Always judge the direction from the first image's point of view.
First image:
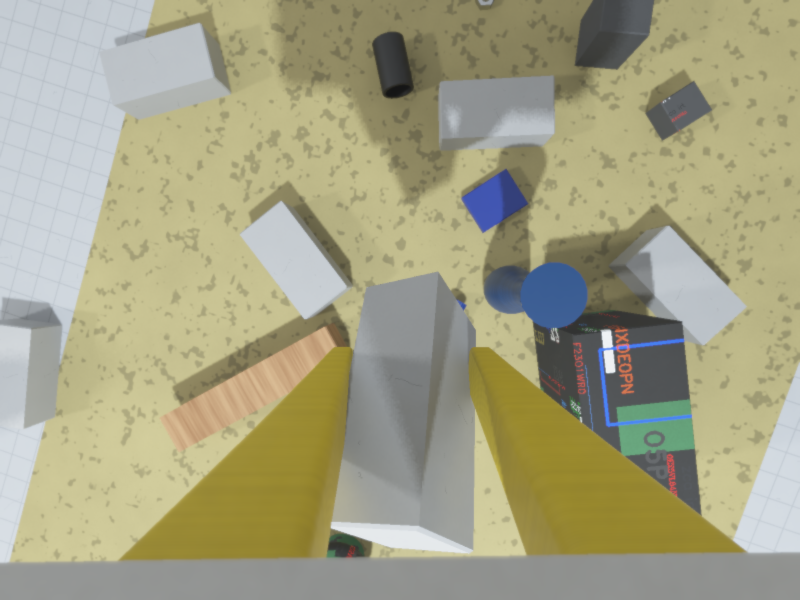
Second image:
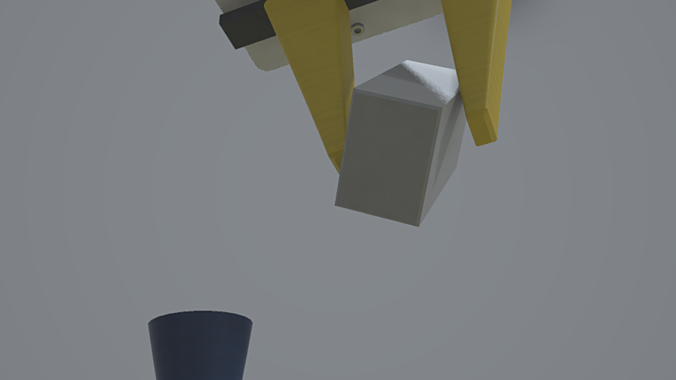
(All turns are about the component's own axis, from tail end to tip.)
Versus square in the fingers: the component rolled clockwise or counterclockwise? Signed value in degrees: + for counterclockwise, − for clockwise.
28

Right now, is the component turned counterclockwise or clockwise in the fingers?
counterclockwise
